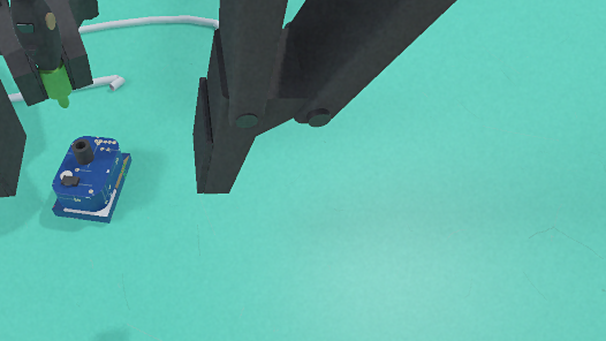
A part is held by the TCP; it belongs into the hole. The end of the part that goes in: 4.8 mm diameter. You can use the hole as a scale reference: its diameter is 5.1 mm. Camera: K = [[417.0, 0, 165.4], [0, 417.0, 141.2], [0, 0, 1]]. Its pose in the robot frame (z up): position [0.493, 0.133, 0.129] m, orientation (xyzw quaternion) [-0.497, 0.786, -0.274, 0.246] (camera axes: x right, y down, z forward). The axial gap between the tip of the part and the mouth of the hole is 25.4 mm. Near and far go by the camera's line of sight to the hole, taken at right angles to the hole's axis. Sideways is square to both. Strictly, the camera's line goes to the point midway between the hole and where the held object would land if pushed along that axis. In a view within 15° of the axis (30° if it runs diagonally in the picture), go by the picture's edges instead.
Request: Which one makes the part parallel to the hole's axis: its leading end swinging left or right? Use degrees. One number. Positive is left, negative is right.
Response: -1
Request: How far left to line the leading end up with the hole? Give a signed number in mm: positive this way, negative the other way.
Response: 0.1
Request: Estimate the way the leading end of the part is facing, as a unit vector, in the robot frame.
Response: [0.02, 0.01, -1.00]
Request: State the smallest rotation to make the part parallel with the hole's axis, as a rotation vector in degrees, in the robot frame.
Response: [-1, 1, 0]
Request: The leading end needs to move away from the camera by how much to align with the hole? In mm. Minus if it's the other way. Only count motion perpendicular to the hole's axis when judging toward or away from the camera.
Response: -0.1
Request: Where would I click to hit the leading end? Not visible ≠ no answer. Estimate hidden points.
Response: [65, 106]
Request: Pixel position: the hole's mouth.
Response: [80, 145]
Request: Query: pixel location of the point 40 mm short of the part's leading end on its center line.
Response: [35, 27]
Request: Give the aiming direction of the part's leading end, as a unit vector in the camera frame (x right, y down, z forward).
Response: [0.09, 0.67, 0.74]
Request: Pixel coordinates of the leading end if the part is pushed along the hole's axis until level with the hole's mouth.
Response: [80, 145]
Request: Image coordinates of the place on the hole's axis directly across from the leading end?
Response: [65, 106]
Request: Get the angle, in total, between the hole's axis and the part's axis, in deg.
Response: 1°
